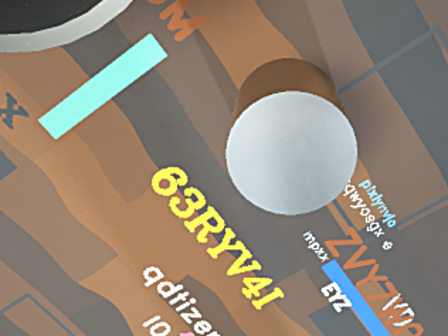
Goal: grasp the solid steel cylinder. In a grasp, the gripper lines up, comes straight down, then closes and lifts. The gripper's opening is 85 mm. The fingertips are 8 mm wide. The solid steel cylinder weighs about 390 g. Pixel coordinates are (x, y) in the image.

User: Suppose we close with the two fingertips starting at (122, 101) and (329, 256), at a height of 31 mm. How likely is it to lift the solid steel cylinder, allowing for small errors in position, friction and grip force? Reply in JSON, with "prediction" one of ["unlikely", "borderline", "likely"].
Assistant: {"prediction": "unlikely"}
